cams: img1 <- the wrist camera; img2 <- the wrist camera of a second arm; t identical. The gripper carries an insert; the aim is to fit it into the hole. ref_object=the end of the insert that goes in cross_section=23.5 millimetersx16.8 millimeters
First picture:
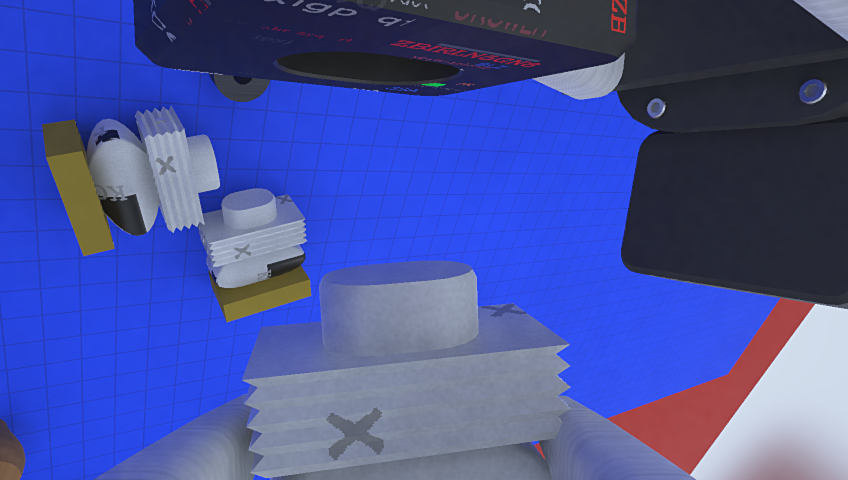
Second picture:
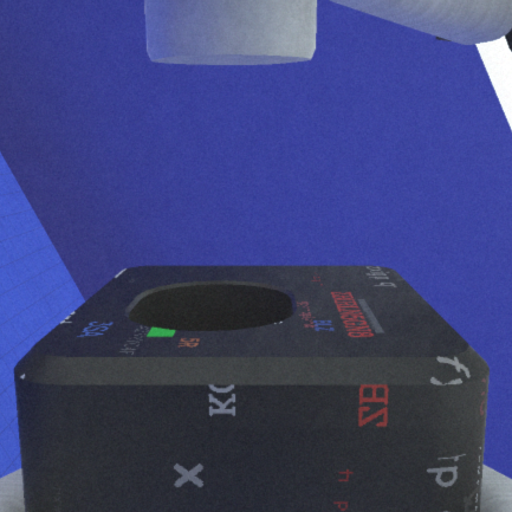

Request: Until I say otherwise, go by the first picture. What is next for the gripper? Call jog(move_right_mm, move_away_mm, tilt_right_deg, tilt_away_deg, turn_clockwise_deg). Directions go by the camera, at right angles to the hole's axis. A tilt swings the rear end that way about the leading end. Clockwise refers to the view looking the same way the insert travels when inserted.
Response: jog(-4.0, 0.6, -3, -2, 24)
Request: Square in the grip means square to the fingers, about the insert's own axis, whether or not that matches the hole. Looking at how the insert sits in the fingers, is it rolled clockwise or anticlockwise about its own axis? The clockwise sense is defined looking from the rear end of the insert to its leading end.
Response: clockwise
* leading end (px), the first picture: (398, 271)
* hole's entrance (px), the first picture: (371, 70)
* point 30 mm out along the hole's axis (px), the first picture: (371, 276)
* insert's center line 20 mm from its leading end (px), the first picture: (405, 399)
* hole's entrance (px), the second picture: (213, 302)
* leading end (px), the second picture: (228, 60)
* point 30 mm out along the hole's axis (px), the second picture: (209, 56)
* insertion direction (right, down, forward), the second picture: [0.00, 0.98, 0.20]
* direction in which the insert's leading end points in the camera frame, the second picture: [-0.01, 0.96, 0.27]
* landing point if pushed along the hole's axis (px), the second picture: (231, 307)
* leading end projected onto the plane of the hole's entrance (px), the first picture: (399, 70)
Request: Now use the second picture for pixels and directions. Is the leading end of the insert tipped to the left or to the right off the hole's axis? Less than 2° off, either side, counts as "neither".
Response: neither
